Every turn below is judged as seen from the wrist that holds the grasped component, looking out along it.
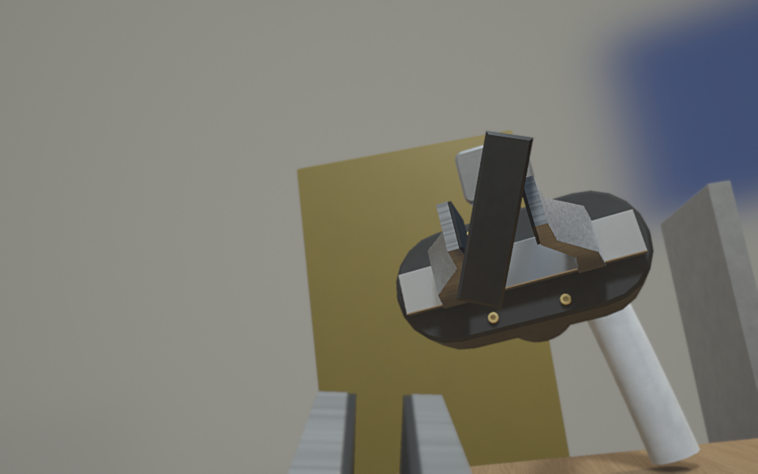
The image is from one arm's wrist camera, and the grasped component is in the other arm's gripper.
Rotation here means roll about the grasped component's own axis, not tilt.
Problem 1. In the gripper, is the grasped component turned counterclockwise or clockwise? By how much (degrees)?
Counterclockwise, 27 degrees

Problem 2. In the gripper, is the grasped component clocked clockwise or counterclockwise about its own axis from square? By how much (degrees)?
Counterclockwise, 27 degrees

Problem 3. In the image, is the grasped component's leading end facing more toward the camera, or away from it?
Toward
